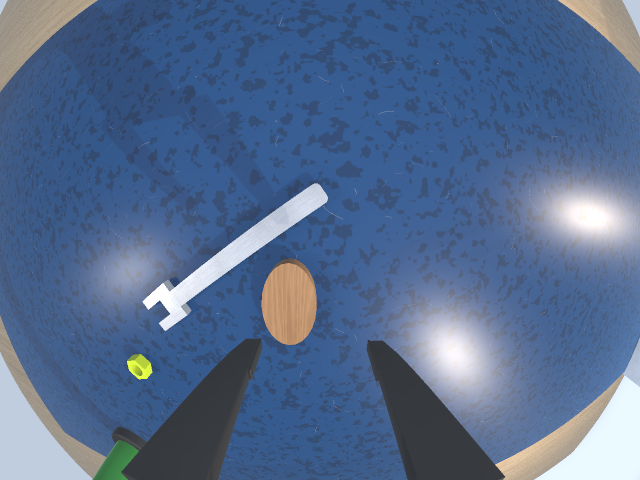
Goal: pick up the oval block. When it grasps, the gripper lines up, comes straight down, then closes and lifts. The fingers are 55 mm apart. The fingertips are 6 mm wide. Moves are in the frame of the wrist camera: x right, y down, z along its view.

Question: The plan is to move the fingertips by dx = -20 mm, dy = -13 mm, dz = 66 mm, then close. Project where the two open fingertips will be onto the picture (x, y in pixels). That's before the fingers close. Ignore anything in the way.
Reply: [255, 292] and [326, 294]

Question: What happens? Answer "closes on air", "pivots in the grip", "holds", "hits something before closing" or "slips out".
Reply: holds

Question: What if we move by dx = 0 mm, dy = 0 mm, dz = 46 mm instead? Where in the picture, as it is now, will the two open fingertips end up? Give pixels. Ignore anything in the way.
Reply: [276, 317] and [355, 319]

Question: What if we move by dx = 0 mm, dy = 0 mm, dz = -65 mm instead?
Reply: [218, 421] and [403, 425]

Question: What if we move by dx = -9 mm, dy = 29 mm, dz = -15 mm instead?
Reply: [243, 400] and [350, 405]
